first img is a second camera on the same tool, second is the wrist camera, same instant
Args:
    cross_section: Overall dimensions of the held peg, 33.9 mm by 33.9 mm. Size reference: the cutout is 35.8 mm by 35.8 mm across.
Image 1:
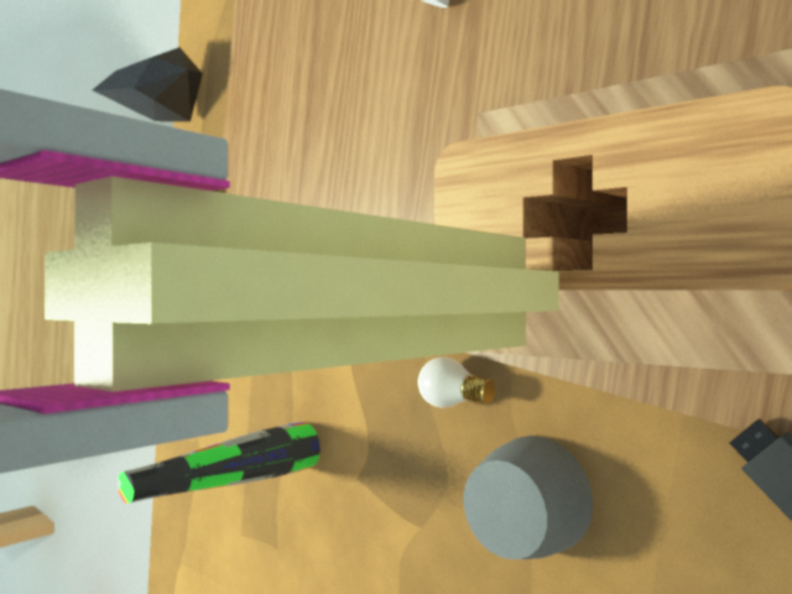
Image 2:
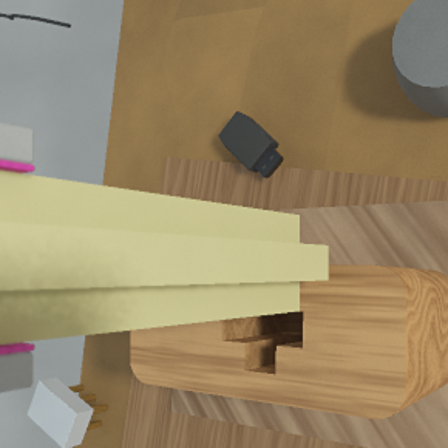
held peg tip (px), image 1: [509, 291]
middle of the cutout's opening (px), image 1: [572, 214]
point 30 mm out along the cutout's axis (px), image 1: [522, 206]
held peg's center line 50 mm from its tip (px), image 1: [414, 290]
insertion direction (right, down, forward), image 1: [0.66, -0.02, 0.75]
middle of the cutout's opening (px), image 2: [260, 326]
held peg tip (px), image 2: [284, 263]
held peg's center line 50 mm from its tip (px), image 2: [201, 261]
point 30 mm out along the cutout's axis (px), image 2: [219, 331]
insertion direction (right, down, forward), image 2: [0.59, 0.02, 0.81]
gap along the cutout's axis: 12 mm
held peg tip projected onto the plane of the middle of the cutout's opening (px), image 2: [298, 264]
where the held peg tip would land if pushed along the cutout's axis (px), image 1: [528, 291]
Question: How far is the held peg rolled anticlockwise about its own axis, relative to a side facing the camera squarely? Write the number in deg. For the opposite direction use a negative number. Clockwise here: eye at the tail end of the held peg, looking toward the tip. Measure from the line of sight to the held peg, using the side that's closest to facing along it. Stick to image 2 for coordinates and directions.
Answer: 1.3
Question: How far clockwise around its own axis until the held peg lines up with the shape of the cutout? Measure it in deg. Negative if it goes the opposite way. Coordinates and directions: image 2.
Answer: 0.4
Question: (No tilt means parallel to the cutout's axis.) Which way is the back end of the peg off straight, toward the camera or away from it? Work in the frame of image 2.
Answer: Away from the camera, by 2.6°.
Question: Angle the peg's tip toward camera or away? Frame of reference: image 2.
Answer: away
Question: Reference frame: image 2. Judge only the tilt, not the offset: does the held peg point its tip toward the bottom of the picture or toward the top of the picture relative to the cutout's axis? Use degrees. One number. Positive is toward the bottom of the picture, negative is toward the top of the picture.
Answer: -1.0
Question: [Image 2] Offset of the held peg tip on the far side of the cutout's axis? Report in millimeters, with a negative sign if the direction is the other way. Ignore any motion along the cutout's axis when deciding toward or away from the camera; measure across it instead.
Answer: -17
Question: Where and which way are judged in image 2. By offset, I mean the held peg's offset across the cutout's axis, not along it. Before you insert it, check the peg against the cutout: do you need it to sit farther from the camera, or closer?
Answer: Farther
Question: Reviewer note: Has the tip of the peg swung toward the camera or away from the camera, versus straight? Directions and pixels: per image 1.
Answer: The tip has swung 2.5° away from the camera.
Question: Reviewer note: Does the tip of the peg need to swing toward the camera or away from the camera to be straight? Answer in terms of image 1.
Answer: The tip needs to swing 2.5° toward the camera.
